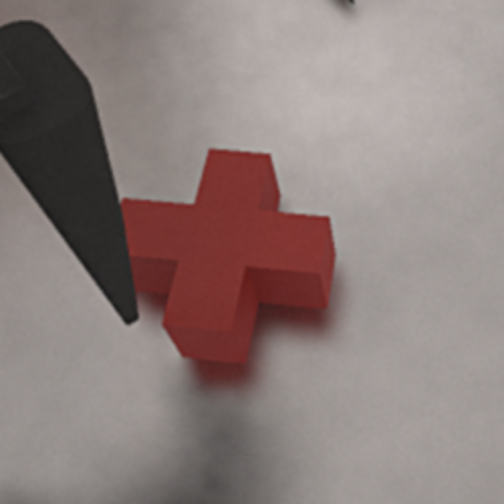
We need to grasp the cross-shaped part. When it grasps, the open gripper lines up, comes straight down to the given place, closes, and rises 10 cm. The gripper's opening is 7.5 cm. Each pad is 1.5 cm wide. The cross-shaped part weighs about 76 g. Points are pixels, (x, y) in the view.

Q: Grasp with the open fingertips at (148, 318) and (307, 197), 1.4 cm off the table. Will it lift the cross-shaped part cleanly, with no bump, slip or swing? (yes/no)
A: yes
